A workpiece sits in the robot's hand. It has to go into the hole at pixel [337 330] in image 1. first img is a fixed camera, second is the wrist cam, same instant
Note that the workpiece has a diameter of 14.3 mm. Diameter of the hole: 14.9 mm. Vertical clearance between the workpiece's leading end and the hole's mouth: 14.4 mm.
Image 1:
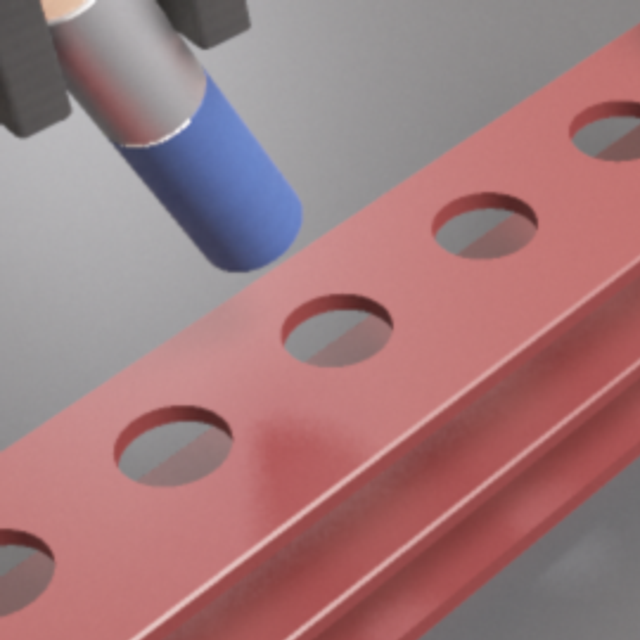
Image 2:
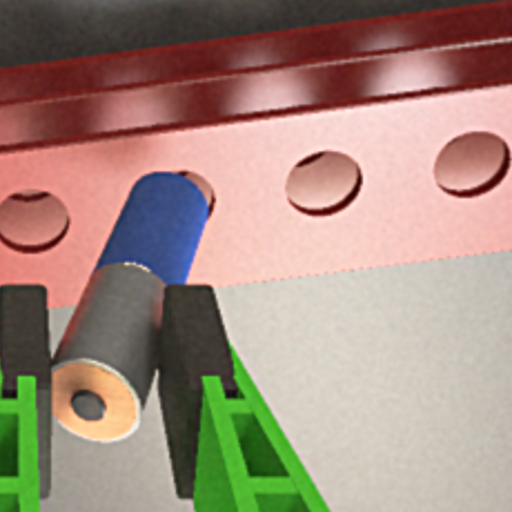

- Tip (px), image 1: (252, 227)
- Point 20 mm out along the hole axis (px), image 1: (316, 211)
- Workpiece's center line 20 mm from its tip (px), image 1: (180, 135)
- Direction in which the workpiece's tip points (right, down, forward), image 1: [0.23, 0.43, 0.87]
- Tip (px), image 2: (168, 204)
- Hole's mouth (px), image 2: (177, 203)
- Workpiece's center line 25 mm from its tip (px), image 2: (134, 290)
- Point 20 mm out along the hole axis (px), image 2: (196, 265)
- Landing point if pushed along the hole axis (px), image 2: (156, 163)
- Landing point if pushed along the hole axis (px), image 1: (269, 312)

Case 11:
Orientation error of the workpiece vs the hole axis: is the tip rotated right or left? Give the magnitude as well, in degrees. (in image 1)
18 degrees right

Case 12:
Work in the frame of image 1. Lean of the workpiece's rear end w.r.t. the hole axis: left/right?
Left

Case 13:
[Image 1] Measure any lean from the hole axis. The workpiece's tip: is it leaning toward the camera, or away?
away

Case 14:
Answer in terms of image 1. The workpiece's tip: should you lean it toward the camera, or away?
toward

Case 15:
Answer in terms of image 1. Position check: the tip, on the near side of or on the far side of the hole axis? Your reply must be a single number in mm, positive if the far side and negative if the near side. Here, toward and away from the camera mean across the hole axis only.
5.8

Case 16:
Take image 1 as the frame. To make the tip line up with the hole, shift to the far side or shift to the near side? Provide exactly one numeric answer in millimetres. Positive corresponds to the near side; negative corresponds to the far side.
5.8
